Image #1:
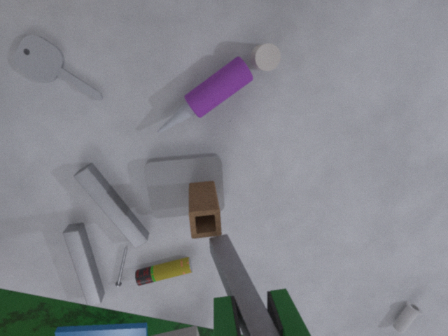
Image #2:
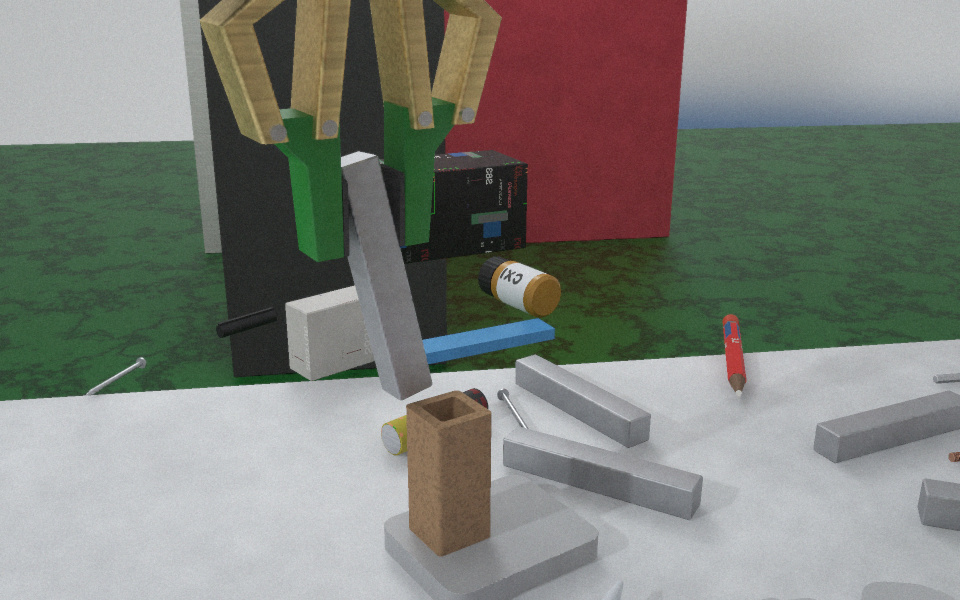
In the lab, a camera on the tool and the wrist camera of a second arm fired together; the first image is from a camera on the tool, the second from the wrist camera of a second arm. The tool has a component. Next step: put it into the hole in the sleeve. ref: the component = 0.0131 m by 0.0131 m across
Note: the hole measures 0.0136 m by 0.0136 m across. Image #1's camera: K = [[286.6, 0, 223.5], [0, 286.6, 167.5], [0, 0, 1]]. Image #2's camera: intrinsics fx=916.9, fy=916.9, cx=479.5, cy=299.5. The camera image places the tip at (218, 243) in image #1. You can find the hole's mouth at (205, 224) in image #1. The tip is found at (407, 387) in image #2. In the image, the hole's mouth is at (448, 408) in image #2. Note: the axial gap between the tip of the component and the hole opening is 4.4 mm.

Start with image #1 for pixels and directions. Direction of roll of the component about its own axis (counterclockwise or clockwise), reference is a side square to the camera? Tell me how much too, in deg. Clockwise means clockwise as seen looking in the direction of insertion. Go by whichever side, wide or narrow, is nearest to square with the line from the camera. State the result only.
clockwise, 16 deg

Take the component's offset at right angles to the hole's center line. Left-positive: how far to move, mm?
7.2 mm

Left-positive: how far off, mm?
-7.2 mm

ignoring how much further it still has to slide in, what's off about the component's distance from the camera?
it's too far

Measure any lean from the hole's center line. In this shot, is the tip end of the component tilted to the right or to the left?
It's tilted to the left.

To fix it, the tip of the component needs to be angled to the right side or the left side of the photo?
It needs to be angled to the right side.

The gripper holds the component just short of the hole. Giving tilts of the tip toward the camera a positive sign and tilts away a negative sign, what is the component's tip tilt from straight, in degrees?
+4°
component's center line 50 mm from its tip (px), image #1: (245, 301)
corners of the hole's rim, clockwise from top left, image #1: (194, 216), (214, 214), (216, 231), (196, 233)
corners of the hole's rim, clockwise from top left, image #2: (419, 406), (454, 396), (477, 411), (441, 422)
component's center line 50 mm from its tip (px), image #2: (372, 248)
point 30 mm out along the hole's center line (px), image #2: (447, 323)
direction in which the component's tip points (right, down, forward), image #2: [0.19, 0.90, 0.39]
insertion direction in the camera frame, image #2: [0.00, 0.94, 0.34]
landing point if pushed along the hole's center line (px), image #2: (408, 399)
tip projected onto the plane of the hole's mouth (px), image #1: (218, 239)

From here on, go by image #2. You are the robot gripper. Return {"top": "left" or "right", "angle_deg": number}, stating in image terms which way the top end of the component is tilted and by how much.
{"top": "left", "angle_deg": 11}
